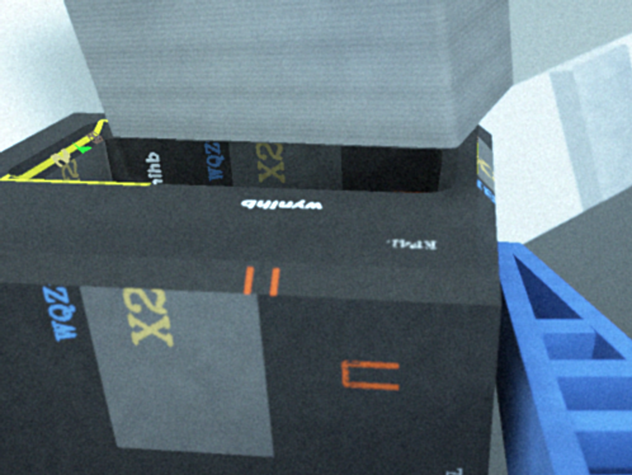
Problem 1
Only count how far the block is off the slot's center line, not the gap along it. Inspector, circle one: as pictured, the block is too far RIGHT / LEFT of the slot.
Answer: Right
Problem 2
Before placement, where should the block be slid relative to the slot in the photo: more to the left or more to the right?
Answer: It should be slid more to the left.
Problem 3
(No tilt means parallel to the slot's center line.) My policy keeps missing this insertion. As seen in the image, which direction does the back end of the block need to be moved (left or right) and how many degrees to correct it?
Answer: Right, 9 degrees
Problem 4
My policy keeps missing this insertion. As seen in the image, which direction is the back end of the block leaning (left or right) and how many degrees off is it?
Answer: Left, 9 degrees
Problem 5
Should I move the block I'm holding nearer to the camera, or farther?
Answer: I should move it farther.
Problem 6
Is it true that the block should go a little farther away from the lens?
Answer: Yes
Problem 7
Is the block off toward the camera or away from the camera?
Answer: toward the camera
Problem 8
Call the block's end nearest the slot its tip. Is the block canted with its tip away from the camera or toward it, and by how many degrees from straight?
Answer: Tip away from the camera, 3°
